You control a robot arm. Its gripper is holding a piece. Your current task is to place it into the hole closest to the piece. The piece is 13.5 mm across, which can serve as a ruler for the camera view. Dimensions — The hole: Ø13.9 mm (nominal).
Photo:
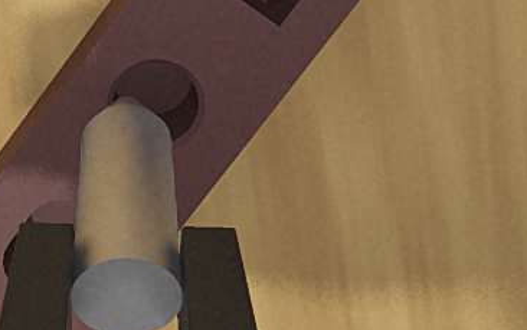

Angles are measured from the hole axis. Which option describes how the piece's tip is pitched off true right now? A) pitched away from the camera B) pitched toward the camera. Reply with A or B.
B
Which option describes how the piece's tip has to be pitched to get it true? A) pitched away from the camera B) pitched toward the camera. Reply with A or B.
A
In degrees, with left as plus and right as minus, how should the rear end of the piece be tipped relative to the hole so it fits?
-2°
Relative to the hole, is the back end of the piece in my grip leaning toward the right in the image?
No
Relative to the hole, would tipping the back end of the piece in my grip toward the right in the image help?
Yes
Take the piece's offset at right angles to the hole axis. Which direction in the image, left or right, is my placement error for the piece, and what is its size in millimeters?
Left, 5 mm
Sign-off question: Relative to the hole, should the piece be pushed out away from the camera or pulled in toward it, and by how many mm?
Out away from the camera, 1 mm
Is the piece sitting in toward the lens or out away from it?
in
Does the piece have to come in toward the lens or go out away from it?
out
